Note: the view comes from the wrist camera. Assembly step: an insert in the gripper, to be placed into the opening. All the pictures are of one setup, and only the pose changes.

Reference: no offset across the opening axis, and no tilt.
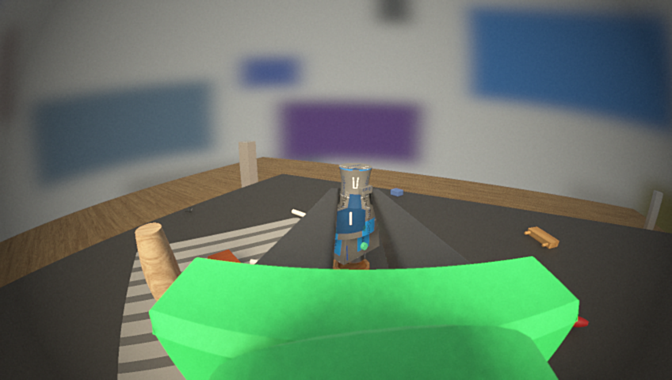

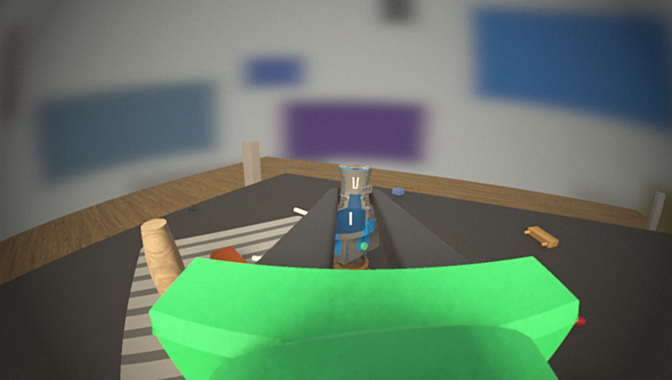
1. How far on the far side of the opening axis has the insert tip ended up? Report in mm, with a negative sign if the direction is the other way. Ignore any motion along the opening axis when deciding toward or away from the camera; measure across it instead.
-5.8

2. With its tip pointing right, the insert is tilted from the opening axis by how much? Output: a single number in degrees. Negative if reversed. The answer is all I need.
0
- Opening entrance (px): (351, 260)

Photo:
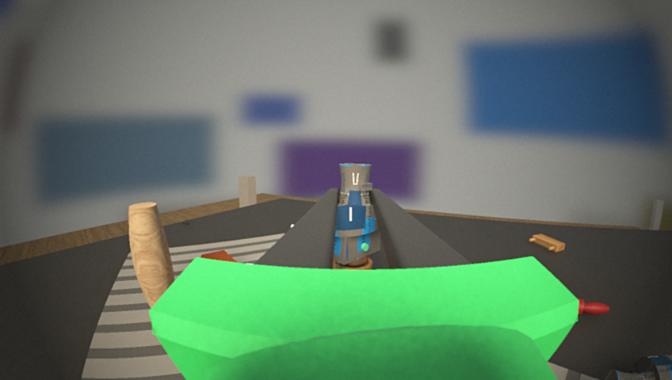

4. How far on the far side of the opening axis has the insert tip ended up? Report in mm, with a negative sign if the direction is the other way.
0.5

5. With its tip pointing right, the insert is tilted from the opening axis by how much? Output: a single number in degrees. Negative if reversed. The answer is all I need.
0
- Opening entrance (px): (353, 261)

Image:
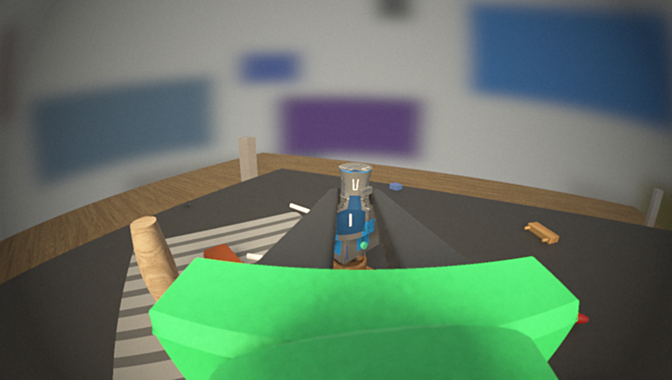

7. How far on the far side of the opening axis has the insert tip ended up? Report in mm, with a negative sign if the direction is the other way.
3.3

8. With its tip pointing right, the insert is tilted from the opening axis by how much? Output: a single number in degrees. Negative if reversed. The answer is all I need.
0
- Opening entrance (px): (348, 258)

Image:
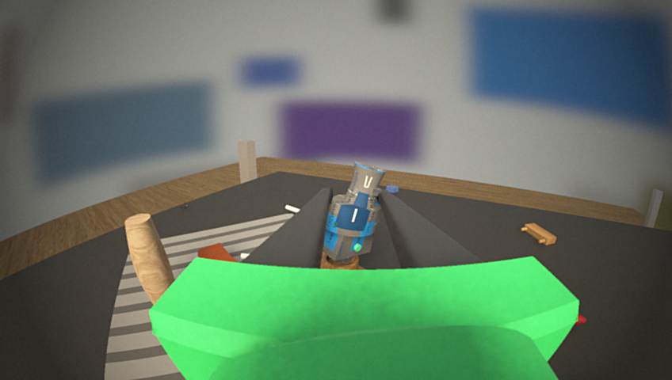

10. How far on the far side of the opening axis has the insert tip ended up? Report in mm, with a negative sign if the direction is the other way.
-3.6

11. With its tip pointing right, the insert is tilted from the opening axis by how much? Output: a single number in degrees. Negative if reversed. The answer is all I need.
-15
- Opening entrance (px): (340, 257)

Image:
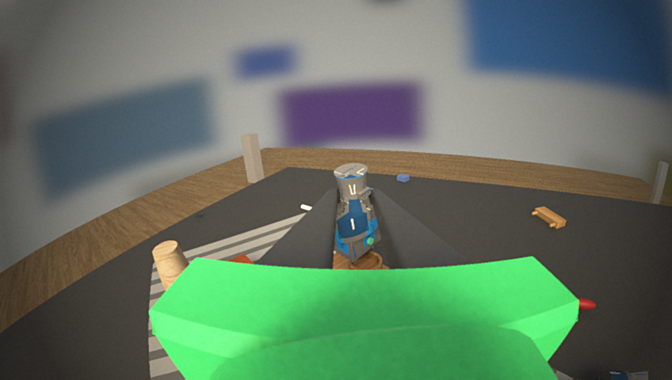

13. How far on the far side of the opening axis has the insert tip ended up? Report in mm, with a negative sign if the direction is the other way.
5.8

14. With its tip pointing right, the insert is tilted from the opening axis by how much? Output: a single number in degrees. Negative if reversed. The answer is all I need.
4
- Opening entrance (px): (365, 260)

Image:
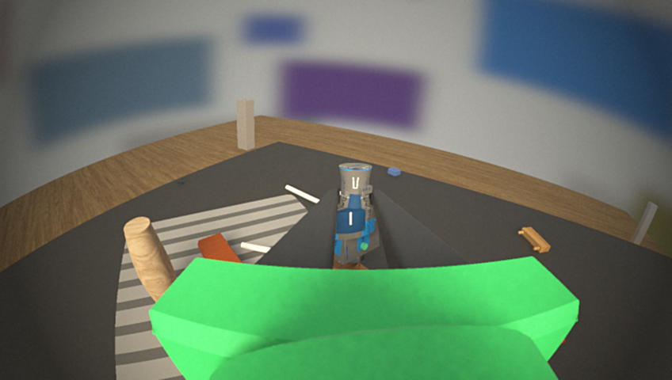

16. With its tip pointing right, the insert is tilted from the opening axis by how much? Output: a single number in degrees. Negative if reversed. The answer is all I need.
5
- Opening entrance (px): (343, 259)

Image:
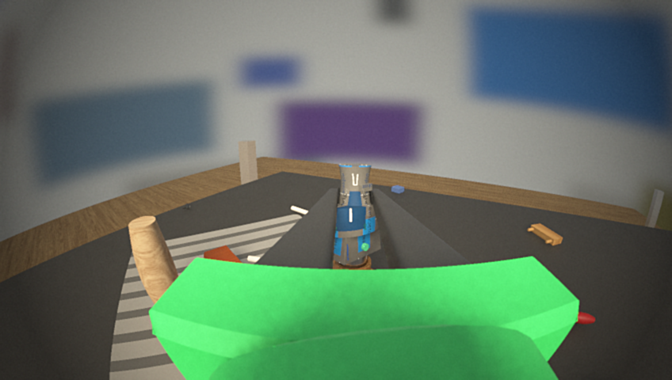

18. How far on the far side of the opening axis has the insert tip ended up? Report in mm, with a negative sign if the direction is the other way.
-2.2

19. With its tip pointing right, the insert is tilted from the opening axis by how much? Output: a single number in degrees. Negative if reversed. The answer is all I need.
1
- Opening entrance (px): (353, 260)
